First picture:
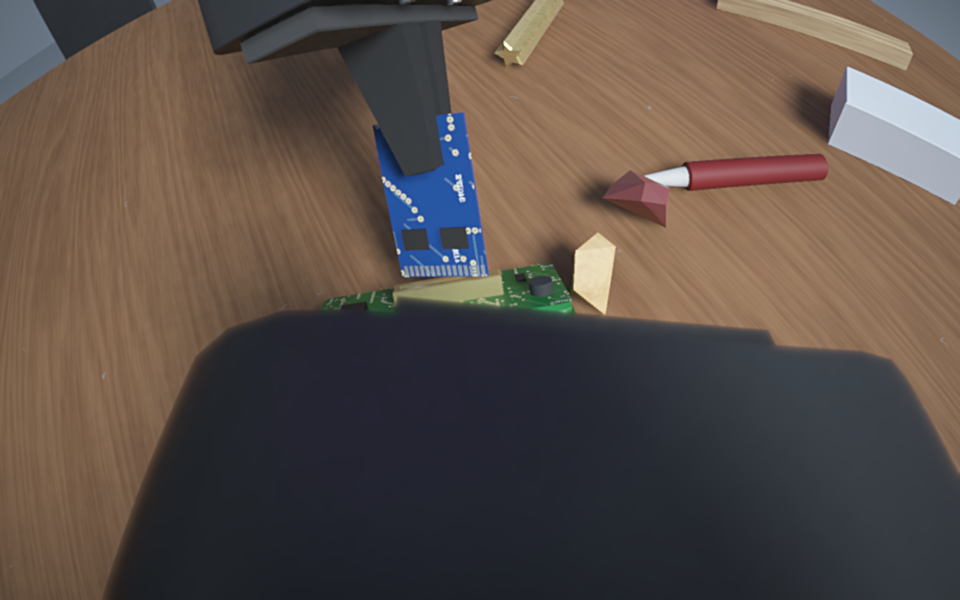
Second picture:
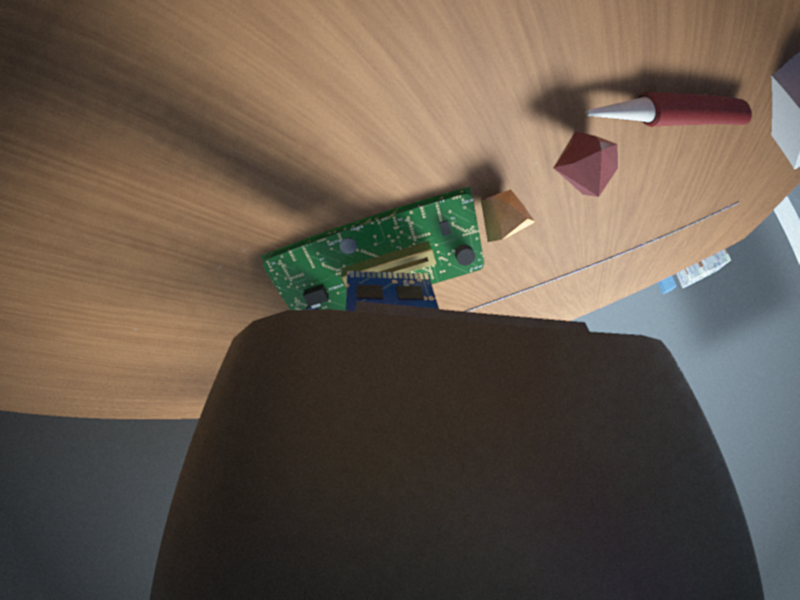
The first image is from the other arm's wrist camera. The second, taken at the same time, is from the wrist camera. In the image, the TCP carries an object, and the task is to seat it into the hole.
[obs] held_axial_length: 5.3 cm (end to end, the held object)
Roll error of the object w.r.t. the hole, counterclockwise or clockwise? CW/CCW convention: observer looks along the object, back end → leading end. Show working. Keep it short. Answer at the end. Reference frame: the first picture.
Across its leading end, its midline runs from (403, 276) to (488, 275)
Matched to the hole, that would run from (399, 283) to (490, 268)
So it's rolled about 23° clockwise
=> Clockwise

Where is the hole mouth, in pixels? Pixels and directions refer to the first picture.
(446, 280)

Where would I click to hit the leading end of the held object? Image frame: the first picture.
(444, 275)

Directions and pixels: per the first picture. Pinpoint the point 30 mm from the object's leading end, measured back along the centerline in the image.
(428, 189)

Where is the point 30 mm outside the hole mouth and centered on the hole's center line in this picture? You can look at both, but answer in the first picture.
(430, 194)

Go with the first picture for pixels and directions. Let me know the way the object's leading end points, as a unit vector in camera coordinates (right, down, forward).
[0.15, 0.91, 0.40]

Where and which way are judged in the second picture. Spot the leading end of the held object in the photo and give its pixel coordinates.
(388, 273)

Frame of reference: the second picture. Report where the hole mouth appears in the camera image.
(388, 271)

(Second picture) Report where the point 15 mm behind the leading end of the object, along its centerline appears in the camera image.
(391, 297)

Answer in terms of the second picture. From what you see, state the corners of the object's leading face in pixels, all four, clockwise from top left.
(347, 270), (428, 273), (427, 276), (346, 274)

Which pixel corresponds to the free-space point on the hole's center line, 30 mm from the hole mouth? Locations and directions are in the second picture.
(396, 323)

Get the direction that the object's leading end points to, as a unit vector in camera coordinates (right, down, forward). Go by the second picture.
[-0.12, -0.61, 0.78]

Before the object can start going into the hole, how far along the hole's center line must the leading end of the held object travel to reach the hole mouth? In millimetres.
1.6 mm

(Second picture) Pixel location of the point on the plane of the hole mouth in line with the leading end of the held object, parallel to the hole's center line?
(387, 271)

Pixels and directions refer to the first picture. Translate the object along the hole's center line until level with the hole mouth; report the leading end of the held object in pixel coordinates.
(445, 280)
